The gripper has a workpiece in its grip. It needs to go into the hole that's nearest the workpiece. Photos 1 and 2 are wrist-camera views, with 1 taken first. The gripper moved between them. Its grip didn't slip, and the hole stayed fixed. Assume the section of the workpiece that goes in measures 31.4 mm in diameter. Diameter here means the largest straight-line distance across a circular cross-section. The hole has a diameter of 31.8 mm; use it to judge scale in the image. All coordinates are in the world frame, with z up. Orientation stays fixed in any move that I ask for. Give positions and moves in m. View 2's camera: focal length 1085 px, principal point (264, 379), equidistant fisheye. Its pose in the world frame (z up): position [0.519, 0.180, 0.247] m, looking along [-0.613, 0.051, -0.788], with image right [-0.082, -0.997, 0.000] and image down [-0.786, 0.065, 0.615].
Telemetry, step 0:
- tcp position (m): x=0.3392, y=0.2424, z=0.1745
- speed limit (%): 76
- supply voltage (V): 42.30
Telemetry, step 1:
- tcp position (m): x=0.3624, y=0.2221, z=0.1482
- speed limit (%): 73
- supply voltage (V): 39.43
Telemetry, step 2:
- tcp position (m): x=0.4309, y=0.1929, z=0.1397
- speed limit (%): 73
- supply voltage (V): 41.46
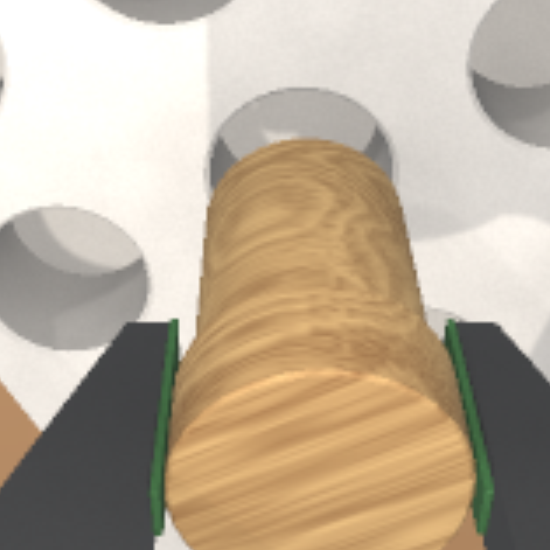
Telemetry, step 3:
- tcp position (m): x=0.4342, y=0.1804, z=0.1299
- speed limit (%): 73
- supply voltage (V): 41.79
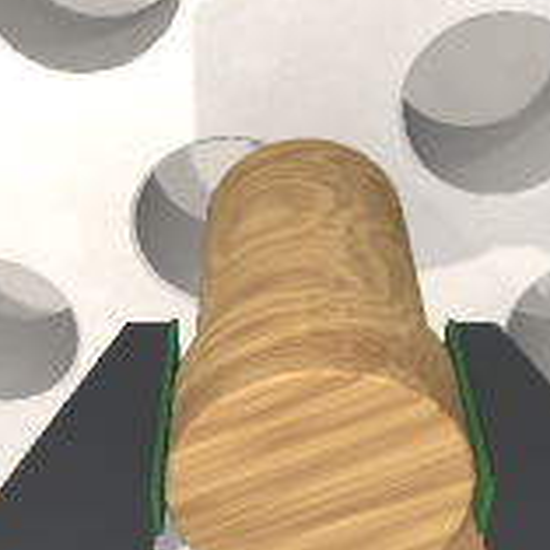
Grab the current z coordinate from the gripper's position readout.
0.1299
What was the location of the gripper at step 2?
x=0.4309, y=0.1929, z=0.1397
